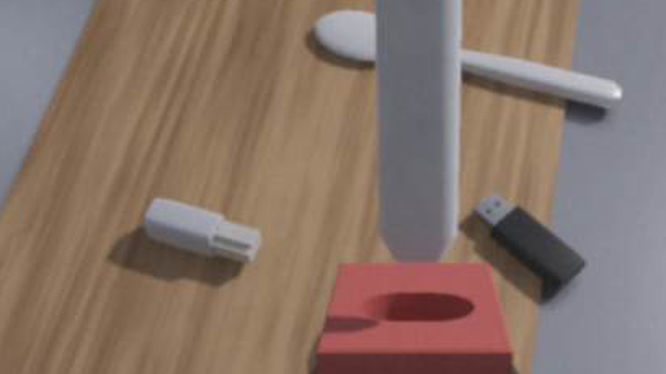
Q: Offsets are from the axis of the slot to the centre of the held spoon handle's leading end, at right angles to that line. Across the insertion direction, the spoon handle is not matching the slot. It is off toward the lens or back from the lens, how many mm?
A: Toward the lens, 6.0 mm.
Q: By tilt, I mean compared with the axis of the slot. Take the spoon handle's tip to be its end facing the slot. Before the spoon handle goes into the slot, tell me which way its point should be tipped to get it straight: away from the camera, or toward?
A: Away
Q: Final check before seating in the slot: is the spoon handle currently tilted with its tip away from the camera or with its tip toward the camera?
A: It is tilted with its tip 3.1° toward the camera.
